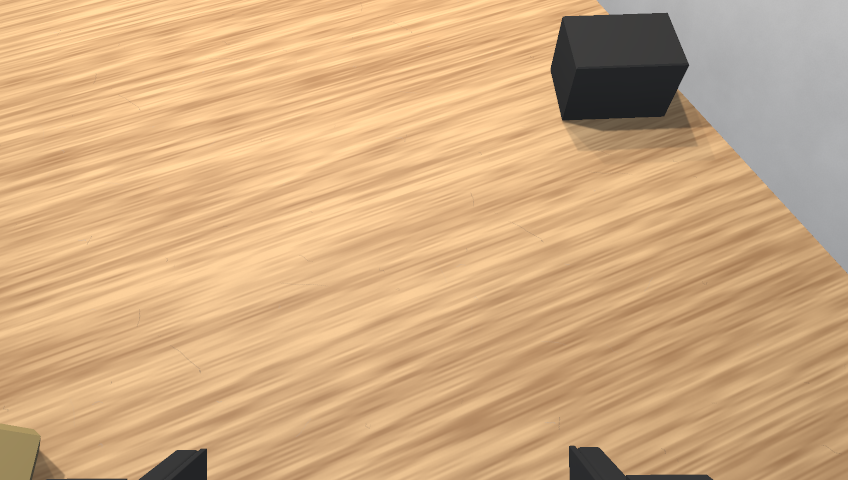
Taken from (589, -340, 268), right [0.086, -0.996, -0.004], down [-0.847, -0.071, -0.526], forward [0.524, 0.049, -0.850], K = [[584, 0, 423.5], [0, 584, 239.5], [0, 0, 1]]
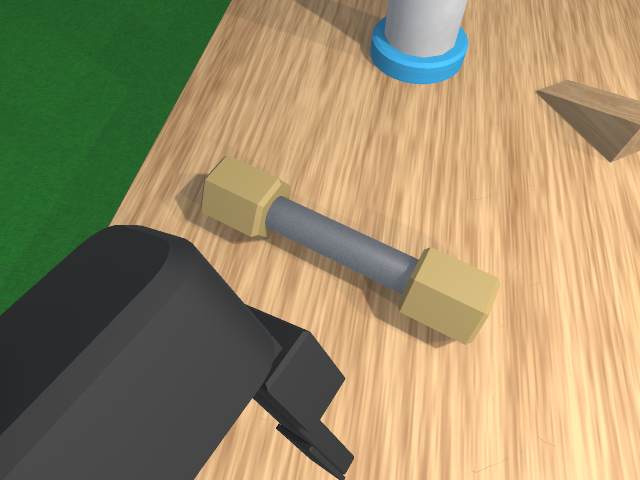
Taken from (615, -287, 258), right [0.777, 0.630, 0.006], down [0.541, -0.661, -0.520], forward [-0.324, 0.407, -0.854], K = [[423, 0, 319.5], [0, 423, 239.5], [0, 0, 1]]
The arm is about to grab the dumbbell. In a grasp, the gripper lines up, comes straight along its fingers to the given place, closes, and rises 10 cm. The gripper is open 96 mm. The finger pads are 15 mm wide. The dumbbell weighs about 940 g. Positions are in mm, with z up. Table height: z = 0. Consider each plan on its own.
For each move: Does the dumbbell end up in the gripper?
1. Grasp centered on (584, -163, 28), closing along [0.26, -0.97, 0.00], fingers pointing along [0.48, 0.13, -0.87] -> No
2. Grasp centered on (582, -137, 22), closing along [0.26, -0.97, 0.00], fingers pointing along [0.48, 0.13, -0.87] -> No
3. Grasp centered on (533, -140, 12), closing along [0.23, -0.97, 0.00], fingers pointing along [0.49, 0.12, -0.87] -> Yes
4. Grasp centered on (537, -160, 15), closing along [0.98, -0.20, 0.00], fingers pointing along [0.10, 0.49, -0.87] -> No
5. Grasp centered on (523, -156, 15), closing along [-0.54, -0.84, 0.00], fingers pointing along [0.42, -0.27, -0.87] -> No
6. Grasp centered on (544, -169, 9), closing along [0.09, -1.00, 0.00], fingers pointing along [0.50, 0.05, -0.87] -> Yes
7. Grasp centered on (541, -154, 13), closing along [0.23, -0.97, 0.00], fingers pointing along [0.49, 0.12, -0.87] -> Yes
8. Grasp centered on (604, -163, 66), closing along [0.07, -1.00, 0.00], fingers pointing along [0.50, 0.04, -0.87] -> No
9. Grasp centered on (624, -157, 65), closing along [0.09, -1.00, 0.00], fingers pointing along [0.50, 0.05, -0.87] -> No
